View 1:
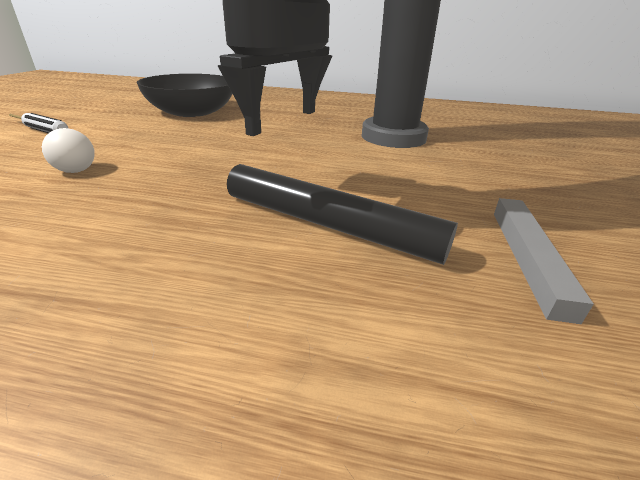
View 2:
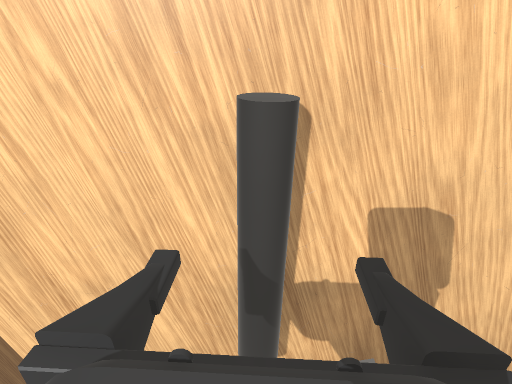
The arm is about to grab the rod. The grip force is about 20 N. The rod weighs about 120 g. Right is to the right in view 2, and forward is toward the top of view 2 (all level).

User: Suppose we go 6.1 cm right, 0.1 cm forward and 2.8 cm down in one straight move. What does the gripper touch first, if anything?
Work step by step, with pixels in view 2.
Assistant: Path of the gripper's tip: [267, 260] to [405, 222]
Height above the table: 7.5 cm to 4.7 cm
Nothing is in the way.
Answer: Nothing
